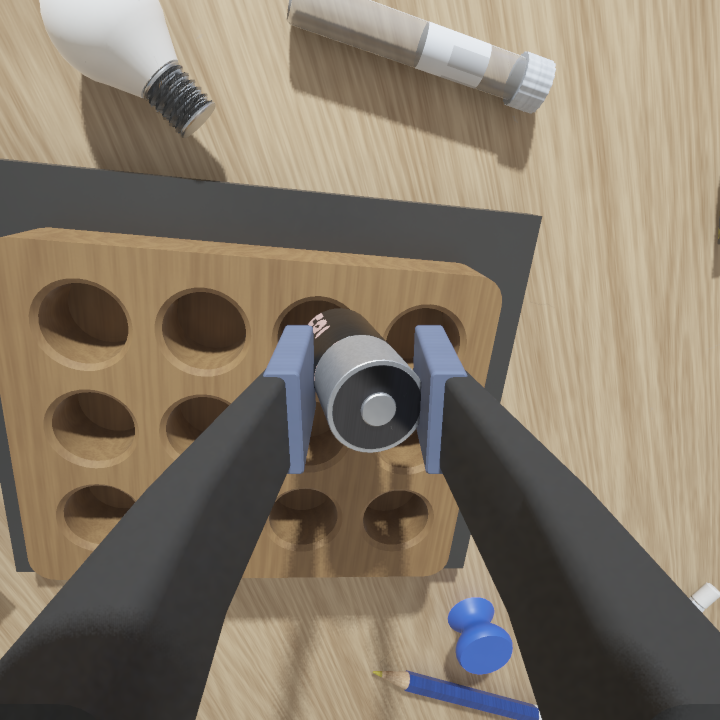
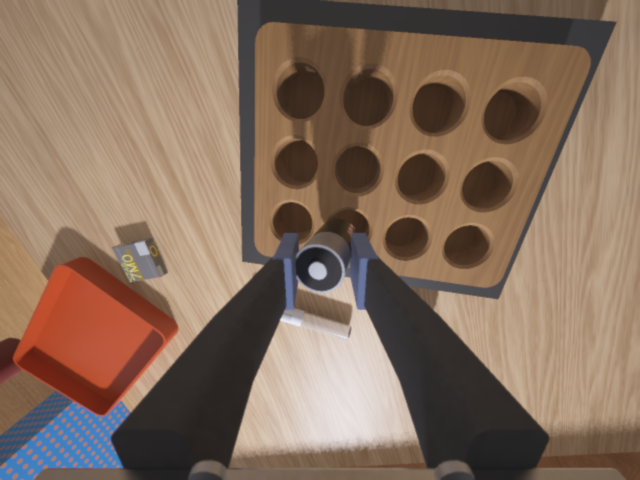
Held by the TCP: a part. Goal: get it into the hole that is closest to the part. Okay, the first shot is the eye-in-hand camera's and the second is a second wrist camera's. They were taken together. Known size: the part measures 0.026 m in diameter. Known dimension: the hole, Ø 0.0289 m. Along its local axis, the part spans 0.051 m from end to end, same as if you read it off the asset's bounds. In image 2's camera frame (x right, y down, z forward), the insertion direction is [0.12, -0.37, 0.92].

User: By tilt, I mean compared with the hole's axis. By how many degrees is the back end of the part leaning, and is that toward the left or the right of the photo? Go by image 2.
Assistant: 7°, toward the left.

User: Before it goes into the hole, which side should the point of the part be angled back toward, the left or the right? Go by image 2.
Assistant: It should be angled back toward the left.

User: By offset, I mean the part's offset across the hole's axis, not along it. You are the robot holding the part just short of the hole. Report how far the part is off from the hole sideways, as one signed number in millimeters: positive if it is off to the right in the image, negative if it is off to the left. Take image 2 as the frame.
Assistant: -6.5 mm

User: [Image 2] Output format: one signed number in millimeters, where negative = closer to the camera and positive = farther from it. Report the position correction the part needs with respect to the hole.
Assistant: -2.4

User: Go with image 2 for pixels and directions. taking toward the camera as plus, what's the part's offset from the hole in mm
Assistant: -2.4 mm

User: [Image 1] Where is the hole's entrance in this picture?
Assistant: [317, 340]

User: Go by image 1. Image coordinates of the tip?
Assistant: [337, 344]

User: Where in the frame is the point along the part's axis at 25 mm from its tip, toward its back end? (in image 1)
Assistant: [354, 371]

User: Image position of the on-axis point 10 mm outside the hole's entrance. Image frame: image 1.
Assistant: [318, 349]

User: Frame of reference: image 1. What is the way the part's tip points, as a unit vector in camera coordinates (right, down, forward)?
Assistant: [-0.24, -0.35, 0.90]

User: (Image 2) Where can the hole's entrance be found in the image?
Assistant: [348, 230]

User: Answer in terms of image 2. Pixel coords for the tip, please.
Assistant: [337, 237]

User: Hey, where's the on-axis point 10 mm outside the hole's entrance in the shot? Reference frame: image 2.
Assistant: [348, 235]

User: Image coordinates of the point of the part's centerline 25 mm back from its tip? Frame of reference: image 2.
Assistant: [329, 251]

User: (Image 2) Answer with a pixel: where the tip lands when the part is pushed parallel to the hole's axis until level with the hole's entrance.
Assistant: [338, 232]

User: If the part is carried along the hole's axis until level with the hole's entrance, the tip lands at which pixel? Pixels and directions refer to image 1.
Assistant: [335, 335]

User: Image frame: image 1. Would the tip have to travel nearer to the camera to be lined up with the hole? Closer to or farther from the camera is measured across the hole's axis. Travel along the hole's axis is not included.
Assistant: no
